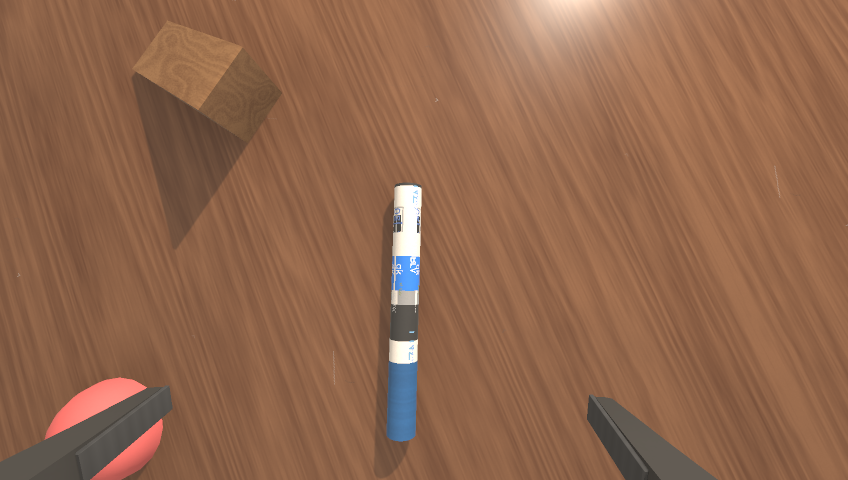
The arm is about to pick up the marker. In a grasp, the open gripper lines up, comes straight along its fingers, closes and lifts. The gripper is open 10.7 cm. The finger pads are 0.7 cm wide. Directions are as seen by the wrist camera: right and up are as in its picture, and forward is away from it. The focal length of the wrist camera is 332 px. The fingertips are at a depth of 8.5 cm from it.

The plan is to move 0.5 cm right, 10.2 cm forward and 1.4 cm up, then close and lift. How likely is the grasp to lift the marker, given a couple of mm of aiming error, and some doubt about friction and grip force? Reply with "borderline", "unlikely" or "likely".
borderline
